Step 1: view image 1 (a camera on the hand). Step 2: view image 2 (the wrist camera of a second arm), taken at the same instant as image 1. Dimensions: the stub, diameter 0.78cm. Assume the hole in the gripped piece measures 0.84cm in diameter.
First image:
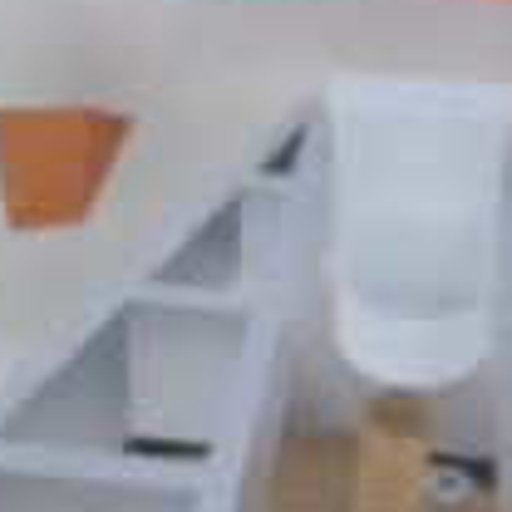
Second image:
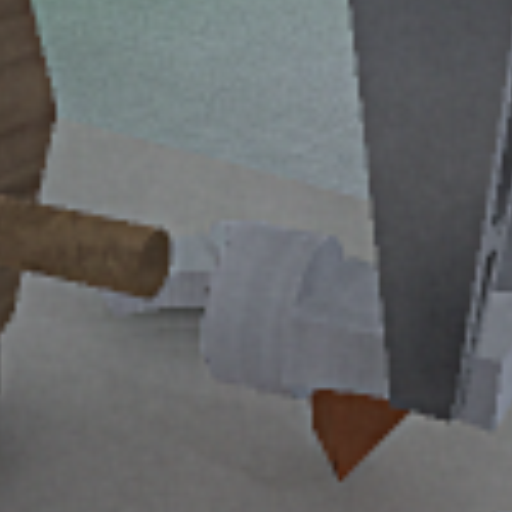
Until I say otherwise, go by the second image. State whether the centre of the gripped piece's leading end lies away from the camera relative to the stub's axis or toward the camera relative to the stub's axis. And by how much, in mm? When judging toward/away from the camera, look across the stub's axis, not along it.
away, 0.2 mm

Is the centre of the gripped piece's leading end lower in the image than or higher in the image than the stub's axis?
lower

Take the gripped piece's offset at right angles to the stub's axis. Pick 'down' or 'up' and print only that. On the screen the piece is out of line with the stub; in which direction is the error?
down

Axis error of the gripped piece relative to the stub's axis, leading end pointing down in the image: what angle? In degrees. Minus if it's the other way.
1

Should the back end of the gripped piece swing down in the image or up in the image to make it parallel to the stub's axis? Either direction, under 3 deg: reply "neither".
neither

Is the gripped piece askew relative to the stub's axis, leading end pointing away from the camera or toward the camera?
toward

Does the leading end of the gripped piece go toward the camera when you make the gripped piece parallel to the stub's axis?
no

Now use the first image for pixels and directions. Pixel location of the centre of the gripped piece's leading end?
(412, 334)

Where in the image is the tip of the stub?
(398, 412)

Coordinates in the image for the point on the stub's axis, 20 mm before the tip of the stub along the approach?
(413, 272)

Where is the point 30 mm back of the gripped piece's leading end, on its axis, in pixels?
(422, 105)

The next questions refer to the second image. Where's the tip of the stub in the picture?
(154, 264)

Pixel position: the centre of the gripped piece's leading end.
(234, 301)

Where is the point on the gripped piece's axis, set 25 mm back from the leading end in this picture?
(464, 349)

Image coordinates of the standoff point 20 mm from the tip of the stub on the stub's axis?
(326, 302)

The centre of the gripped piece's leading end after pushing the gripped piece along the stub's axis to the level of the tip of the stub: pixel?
(151, 282)

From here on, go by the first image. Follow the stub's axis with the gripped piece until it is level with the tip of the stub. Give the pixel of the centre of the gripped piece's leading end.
(405, 401)

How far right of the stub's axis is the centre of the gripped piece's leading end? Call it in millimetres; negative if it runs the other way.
0.6

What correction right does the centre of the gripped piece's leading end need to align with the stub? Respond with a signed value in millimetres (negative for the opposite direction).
-0.6
